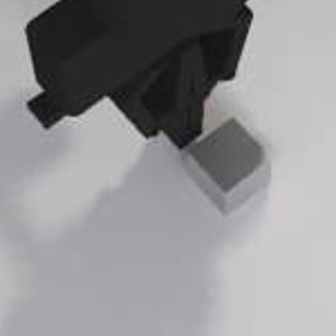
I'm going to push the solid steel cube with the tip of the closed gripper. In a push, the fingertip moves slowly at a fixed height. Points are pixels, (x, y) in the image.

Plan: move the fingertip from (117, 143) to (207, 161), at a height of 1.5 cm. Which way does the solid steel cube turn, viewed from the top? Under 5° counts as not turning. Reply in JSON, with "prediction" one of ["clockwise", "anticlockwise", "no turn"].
{"prediction": "anticlockwise"}
